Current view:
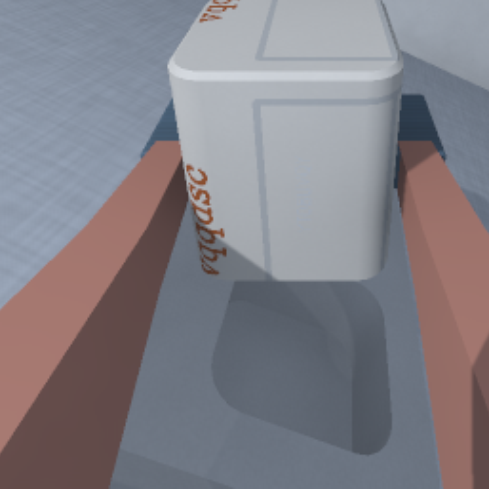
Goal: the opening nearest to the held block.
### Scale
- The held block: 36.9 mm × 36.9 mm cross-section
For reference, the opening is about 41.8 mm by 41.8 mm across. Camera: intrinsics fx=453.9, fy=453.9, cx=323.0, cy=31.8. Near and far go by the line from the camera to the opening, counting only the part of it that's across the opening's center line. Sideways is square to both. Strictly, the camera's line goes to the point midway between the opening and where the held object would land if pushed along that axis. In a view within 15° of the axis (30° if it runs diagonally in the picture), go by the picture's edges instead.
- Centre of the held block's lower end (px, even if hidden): (297,207)
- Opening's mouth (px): (308,334)
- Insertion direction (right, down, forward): [-0.39, 0.87, 0.30]
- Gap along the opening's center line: 31.3 mm
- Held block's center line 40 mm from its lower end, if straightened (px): (373,52)
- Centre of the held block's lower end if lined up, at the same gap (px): (362,238)
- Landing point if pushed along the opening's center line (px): (249,305)

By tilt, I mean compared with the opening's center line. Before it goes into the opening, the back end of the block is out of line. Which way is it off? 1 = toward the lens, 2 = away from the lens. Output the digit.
1

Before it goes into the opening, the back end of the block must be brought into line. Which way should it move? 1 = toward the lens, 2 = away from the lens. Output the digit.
2

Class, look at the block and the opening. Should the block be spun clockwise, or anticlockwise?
clockwise

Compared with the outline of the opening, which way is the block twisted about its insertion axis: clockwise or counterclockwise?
It's twisted counterclockwise.

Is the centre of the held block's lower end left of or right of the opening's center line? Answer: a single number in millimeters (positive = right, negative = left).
-15.7

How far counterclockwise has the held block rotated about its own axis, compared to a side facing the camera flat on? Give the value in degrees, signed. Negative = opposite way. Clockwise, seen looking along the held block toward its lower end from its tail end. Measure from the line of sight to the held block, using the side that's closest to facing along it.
-4.4

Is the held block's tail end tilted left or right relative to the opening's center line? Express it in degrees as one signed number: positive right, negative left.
-19.4
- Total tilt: 23.6°
